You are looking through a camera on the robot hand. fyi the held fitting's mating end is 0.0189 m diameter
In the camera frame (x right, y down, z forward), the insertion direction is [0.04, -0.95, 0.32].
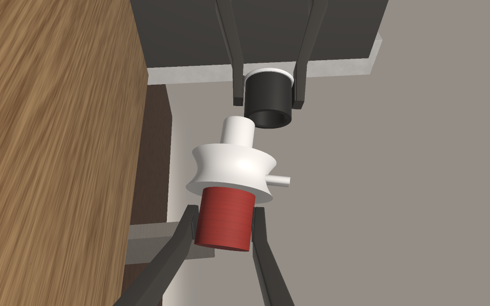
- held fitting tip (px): (239, 122)
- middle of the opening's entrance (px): (267, 119)
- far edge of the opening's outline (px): (266, 126)
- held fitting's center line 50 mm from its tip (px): (227, 205)
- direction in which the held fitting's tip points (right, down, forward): [0.12, -0.94, 0.33]
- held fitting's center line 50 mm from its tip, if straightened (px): (234, 206)
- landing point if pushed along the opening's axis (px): (239, 118)
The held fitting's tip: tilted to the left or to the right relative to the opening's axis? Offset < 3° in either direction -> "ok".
right
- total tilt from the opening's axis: 5°
